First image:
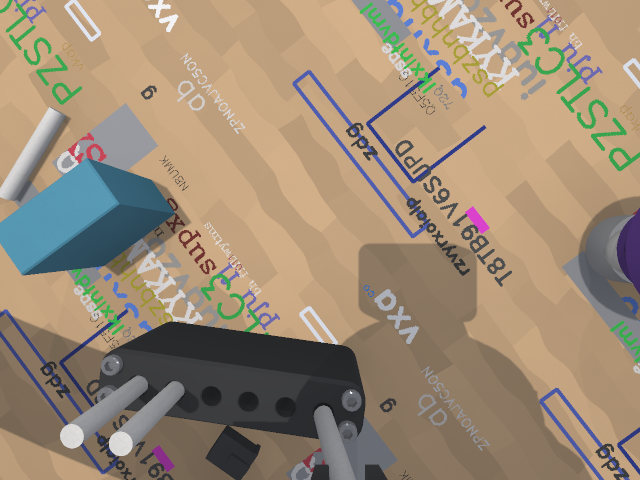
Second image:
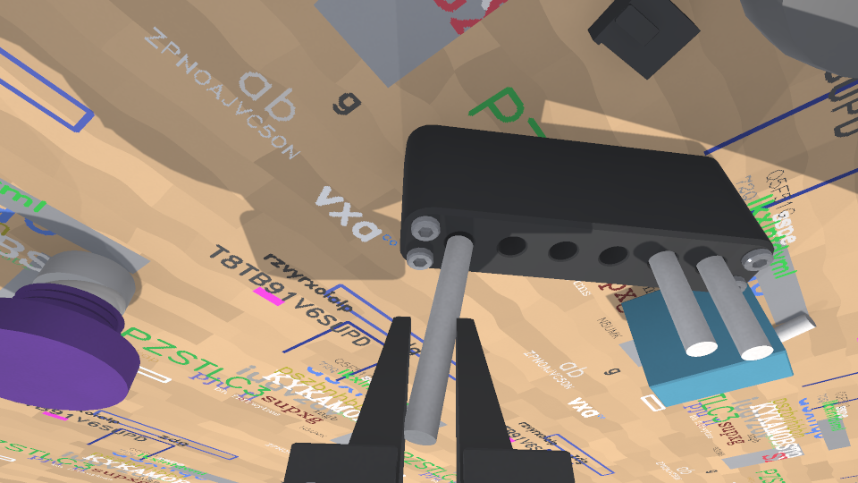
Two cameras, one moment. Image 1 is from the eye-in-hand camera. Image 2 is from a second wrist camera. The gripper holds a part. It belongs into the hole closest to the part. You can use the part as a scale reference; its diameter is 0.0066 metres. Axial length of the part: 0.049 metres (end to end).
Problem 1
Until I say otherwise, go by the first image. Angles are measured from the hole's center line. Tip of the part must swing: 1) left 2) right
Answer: 2

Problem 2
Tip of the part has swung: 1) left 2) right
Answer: 1

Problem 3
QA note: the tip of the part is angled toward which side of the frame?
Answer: Left
